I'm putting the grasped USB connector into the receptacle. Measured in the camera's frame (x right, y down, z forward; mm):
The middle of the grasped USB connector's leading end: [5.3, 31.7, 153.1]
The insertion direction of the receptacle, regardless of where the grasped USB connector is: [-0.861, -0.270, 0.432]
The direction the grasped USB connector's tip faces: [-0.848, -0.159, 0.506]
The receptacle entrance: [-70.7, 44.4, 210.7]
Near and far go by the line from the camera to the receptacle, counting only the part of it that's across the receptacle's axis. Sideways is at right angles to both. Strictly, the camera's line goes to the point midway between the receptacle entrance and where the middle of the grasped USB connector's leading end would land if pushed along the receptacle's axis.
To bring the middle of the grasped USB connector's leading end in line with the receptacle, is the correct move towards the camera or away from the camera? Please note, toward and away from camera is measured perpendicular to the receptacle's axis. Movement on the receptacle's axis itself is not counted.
away
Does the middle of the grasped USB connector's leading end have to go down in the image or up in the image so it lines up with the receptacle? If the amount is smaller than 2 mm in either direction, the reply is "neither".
down
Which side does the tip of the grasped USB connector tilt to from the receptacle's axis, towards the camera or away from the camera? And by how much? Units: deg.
6 deg away
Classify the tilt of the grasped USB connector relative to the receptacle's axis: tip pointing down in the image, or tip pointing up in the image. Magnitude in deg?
4 deg down
